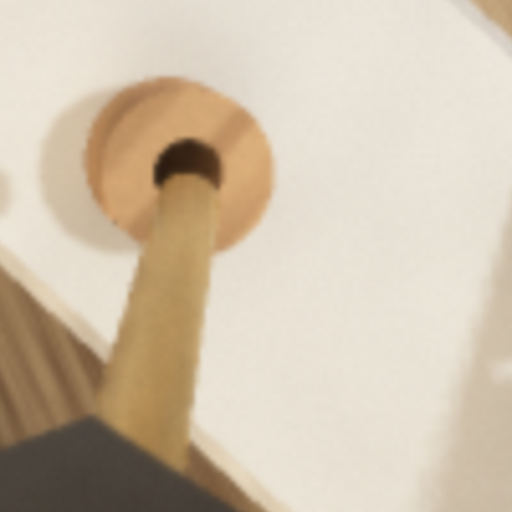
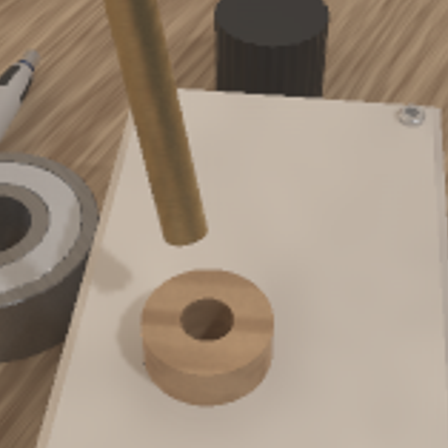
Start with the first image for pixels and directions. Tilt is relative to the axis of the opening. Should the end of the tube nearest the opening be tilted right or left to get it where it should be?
left
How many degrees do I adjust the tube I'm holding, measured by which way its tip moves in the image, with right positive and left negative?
-19°
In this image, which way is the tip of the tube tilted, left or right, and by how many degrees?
Right, 19 degrees
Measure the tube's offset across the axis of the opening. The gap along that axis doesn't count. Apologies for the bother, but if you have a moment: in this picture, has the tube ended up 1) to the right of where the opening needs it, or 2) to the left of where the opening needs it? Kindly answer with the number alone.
2
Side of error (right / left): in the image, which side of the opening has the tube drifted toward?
Left
